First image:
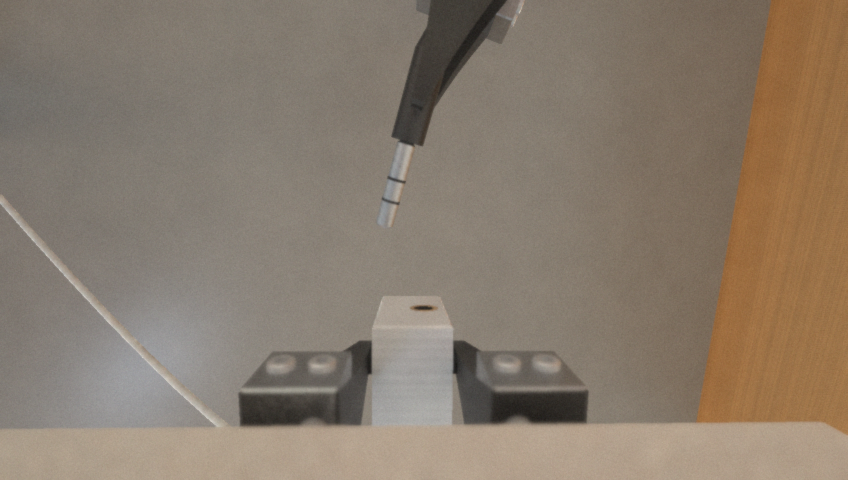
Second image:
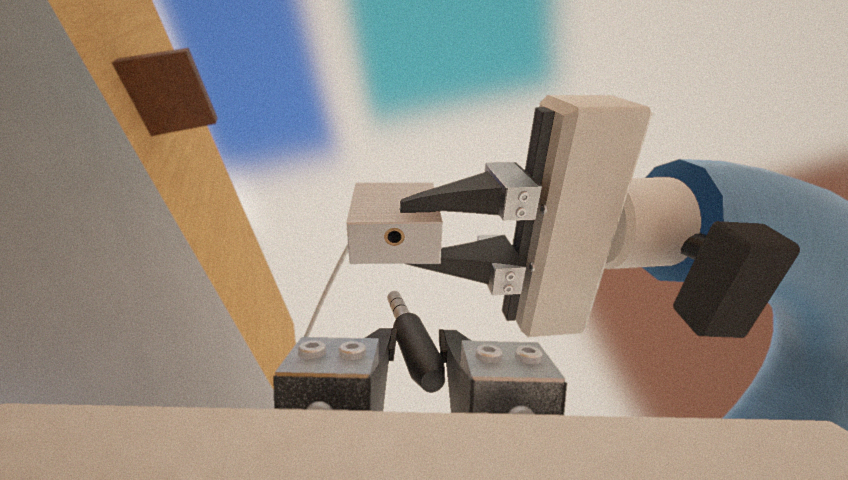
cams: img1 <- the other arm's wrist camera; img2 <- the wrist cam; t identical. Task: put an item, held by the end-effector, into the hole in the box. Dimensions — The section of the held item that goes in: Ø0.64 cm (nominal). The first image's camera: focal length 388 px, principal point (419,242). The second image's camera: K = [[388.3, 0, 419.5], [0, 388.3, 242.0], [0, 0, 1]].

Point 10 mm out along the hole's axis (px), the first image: (424,280)
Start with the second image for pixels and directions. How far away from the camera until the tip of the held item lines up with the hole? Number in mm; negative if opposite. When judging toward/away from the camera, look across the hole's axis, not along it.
-14.3
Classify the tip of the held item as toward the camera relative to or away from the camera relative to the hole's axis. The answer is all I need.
Away
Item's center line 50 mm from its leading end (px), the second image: (420,354)
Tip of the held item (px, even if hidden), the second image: (393,296)
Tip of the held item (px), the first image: (383,226)
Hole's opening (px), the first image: (423,308)
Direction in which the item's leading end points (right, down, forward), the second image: [-0.23, -0.24, 0.94]
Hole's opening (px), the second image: (394,236)
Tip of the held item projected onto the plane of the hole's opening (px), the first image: (383,307)
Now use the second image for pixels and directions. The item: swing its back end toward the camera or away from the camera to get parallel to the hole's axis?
Away
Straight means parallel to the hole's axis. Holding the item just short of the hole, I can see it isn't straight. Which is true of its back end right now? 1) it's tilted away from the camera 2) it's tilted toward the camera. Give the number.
2
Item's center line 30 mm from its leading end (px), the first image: (407,141)
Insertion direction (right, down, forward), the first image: [-0.01, 1.00, 0.05]
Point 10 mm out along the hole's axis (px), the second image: (394,247)
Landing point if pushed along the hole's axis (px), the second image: (393,261)
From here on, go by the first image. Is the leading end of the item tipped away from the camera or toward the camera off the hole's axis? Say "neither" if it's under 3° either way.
Away
